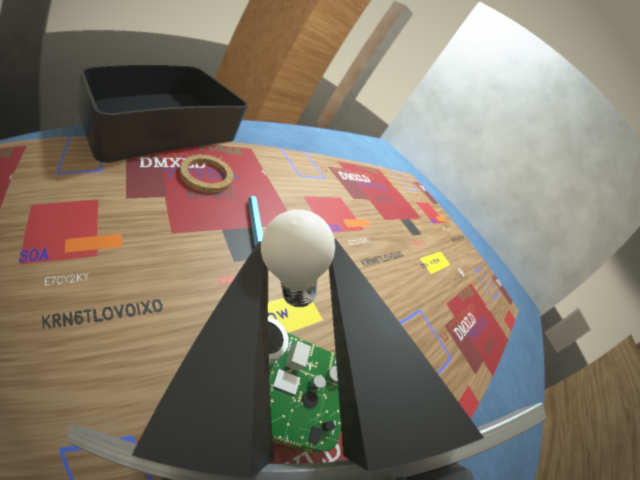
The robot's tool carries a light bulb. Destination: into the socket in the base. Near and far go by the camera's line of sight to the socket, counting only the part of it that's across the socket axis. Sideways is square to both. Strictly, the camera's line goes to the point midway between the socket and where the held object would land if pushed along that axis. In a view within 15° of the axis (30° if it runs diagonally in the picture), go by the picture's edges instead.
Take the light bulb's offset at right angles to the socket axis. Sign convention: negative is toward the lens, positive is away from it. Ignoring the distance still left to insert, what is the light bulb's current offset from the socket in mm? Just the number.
16

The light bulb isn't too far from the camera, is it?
Yes, it is.

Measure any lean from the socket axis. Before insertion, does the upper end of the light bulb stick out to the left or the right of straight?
left

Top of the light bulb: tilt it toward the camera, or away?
Away
